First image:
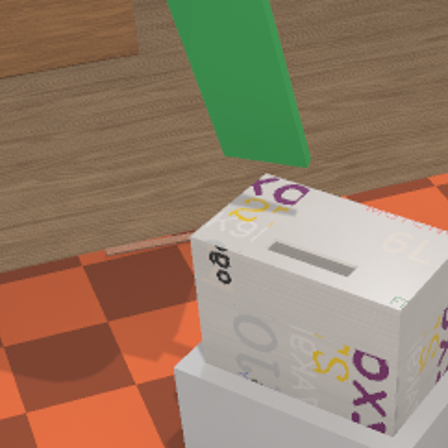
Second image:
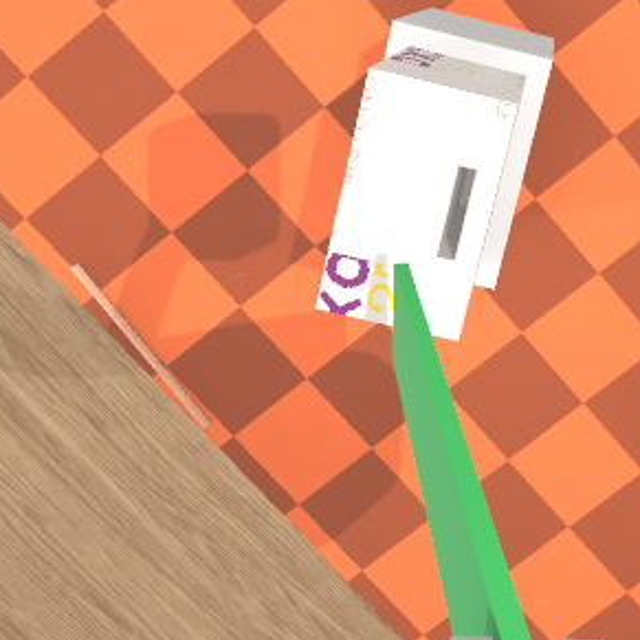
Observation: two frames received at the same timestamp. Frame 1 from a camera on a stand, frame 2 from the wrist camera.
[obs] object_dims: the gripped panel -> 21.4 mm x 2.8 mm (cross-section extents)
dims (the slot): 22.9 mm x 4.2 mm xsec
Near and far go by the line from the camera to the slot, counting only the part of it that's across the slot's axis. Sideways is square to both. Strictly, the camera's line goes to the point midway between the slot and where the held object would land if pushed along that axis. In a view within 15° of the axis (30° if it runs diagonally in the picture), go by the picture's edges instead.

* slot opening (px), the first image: (310, 257)
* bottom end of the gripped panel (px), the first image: (267, 157)
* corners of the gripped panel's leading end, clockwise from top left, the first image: (228, 147), (311, 159), (307, 168), (224, 156)
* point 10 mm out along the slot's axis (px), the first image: (309, 221)
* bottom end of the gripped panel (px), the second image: (399, 310)
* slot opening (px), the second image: (456, 214)
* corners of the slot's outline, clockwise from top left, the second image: (458, 166), (476, 171), (453, 261), (436, 257)
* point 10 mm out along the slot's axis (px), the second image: (448, 231)
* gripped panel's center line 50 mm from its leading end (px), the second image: (451, 504)
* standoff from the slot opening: 19.3 mm
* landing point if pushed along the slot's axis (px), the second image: (419, 268)
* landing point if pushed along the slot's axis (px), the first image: (271, 229)
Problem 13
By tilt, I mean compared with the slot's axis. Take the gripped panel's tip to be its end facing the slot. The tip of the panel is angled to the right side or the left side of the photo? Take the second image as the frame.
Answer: It is angled to the left side.
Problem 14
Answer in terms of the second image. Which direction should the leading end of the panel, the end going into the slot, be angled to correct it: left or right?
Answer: right
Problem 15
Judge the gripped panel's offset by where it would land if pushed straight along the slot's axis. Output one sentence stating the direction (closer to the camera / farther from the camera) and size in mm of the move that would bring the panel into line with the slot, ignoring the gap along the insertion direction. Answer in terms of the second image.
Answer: Move it 15.6 mm closer to the camera.
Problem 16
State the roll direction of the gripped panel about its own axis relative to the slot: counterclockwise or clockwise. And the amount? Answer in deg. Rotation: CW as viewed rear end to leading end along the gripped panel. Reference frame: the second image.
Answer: counterclockwise, 11 deg
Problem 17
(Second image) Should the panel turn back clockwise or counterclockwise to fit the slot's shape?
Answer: clockwise
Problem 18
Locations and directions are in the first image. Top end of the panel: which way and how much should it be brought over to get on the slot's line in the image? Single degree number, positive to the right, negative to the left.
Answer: 10°
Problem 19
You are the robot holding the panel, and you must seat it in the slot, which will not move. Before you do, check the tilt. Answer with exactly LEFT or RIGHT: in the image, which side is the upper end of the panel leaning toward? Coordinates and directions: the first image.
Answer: LEFT
